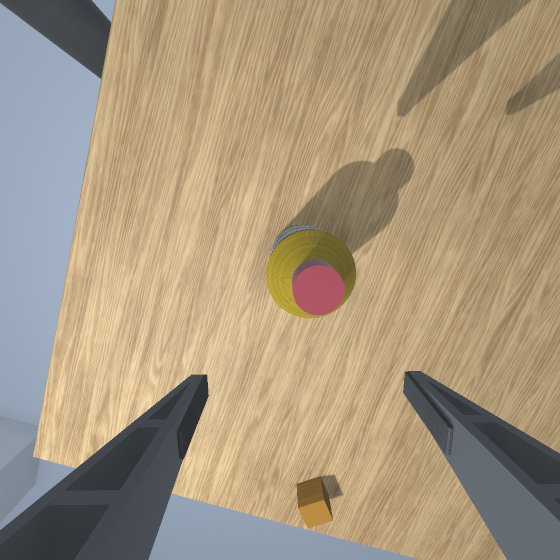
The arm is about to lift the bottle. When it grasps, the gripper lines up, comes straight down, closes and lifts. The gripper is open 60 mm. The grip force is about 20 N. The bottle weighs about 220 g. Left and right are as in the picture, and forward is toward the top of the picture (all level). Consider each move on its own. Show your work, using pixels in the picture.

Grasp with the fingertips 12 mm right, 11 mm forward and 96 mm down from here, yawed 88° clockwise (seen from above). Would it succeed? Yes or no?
Open fingertips: [310, 231] and [313, 327]
Their height above the table: 114 mm
Way in: clear.
The fingers overlap it by 22 mm from their tips.
Width at the pads: 28 mm
Once gripped, the pads press on it head-on.
Weight: about 220 g
Center of mass: [306, 265], 2 mm horizontally from the middle of where it's gripped
The pads can hold that.
Answer: Yes

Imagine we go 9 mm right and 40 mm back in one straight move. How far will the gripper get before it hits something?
Path of the gripper's tip: [305, 383] to [331, 490]
Height above the table: 211 mm to 211 mm
Nothing is in the way.
Answer: All the way

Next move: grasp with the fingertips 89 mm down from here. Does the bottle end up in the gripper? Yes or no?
Open fingertips: [243, 302] and [343, 300]
Their height above the table: 122 mm
Way in: clear.
The fingers overlap it by 15 mm from their tips.
They meet a corner or a slope.
That's too steep for friction to hold.
Answer: No

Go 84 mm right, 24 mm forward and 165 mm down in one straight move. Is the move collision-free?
Path of the gripper's tip: [305, 383] to [390, 247]
Height above the table: 211 mm to 45 mm
After 84 mm, a finger hits the bottle at [307, 284].
Answer: No

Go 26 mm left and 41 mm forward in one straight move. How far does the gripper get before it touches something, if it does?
Path of the gripper's tip: [305, 383] to [214, 251]
Height above the table: 211 mm to 211 mm
Nothing is in the way.
Answer: All the way
